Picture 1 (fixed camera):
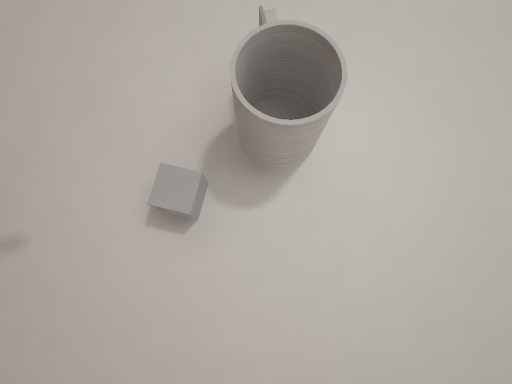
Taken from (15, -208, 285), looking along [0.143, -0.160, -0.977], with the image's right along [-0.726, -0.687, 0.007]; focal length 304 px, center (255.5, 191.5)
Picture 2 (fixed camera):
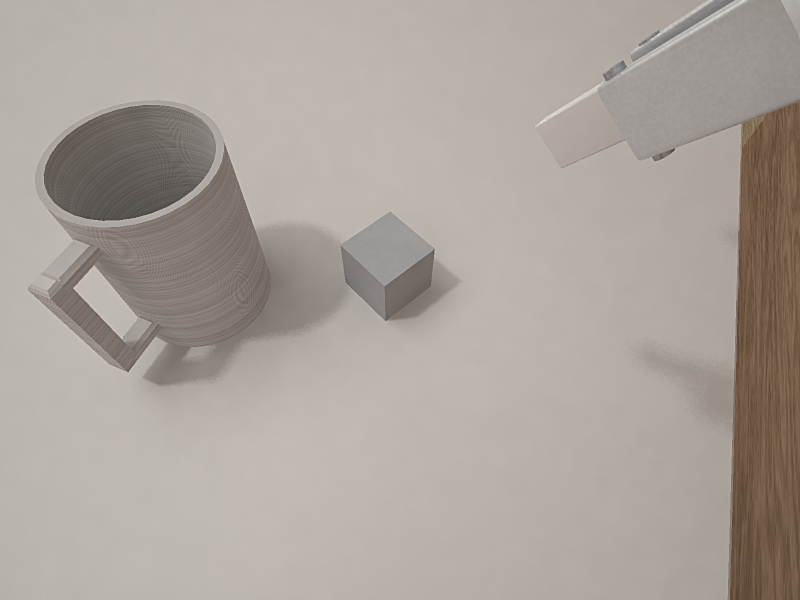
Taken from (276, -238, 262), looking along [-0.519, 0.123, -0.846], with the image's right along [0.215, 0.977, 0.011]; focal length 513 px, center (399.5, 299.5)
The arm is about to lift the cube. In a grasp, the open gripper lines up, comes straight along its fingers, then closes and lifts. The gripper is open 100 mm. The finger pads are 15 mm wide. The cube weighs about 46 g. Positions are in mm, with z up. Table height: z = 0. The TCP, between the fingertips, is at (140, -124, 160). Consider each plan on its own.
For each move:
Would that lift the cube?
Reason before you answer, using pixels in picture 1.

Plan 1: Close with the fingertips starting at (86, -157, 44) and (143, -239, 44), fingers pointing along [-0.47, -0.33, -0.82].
Open fingertips: (142, 243) and (169, 126)
Their height above the table: 44 mm
Way in: clear.
Between the pads: nothing. They close 4 mm short of it.
Answer: No

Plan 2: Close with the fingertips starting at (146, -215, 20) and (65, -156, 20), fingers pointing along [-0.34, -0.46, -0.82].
Open fingertips: (155, 153) and (168, 263)
Their height above the table: 20 mm
Way in: clear.
The fingers overlap it by 18 mm from their tips.
They meet a corner or a slope.
That's too steep for friction to hold.
Answer: No
